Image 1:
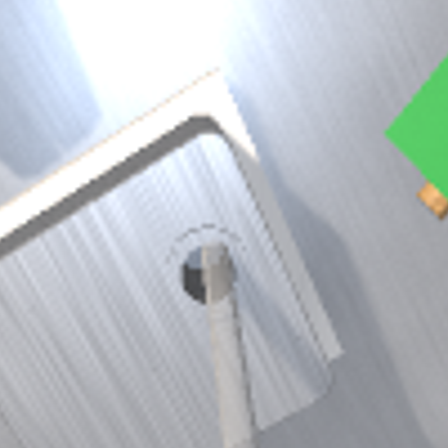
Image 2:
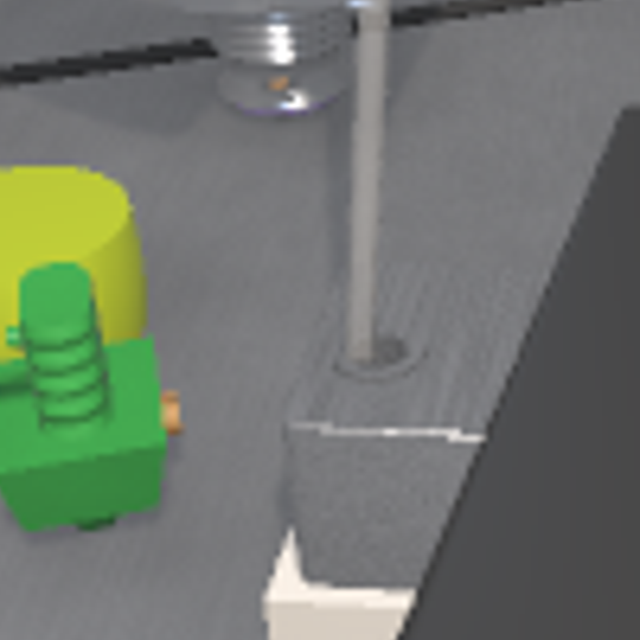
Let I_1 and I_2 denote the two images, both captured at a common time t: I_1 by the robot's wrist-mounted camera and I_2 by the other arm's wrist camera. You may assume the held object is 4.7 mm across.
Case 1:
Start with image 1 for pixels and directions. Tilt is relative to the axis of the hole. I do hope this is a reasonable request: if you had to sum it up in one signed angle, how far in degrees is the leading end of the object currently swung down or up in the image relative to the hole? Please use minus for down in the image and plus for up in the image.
+10°
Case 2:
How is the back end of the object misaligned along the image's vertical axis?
Tilted down
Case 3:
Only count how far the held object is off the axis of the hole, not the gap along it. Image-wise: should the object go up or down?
Down
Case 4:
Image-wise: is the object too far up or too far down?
Too far up
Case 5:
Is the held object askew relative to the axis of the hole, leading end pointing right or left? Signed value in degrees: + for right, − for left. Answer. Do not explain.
0
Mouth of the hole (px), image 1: [207, 274]
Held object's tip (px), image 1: [215, 253]
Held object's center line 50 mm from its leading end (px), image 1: [233, 389]
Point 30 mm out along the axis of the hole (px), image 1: [217, 315]
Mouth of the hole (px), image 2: [378, 351]
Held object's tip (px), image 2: [359, 356]
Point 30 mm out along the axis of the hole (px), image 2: [364, 192]
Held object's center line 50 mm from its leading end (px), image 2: [371, 63]
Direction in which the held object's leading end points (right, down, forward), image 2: [-0.08, 0.93, 0.35]
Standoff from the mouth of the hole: 0.6 mm
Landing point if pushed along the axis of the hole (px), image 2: [359, 359]
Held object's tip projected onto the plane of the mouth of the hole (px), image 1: [214, 253]
